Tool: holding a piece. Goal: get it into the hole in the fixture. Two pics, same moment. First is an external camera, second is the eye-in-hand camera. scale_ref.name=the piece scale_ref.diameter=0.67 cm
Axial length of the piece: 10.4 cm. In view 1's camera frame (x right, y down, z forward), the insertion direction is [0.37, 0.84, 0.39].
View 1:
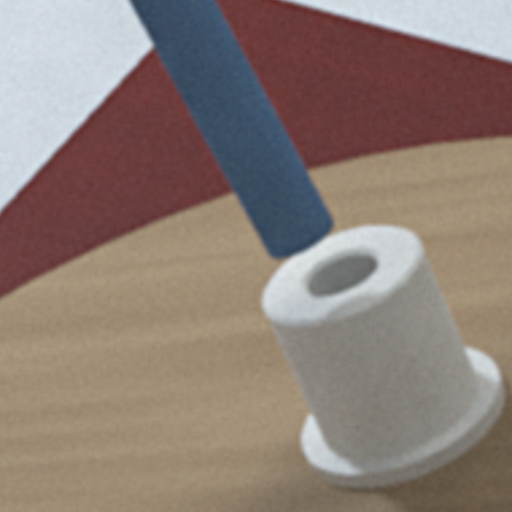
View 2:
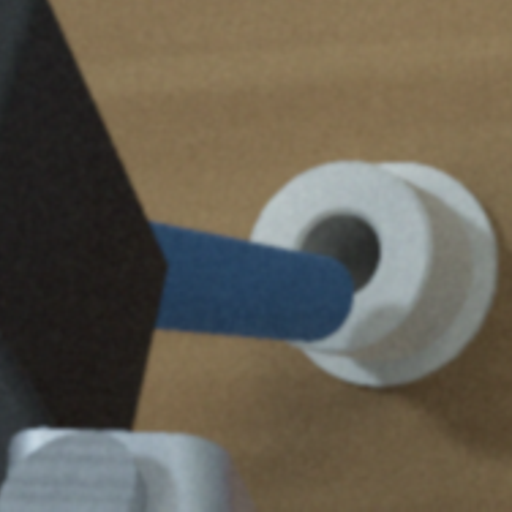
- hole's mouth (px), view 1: (340, 271)
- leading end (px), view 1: (301, 237)
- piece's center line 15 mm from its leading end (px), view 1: (225, 99)
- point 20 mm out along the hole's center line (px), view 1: (260, 87)
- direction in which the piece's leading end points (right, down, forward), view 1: [0.45, 0.82, 0.35]
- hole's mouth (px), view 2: (338, 255)
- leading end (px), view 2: (313, 298)
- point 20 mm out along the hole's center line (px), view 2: (258, 230)
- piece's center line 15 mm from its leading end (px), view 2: (231, 286)
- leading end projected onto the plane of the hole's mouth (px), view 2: (337, 304)
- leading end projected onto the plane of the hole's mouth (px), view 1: (327, 296)
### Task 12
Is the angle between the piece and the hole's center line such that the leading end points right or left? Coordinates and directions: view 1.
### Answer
right
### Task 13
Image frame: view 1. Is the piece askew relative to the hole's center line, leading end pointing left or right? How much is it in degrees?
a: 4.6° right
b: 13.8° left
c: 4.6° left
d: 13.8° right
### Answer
a
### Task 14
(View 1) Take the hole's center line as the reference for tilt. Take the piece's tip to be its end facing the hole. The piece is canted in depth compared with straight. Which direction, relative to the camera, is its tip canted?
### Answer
Toward the camera
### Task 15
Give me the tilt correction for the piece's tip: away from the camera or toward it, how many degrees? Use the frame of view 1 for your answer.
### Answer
Away from the camera, 2.4°
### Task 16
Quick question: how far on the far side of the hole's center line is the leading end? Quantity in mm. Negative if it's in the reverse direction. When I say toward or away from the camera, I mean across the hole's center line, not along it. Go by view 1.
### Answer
-3.4
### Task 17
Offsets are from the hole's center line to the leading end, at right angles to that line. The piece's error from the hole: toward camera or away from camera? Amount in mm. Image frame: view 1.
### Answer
Toward camera, 3.4 mm.
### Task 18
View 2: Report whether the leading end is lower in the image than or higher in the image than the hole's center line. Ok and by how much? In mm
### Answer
3.7 mm lower
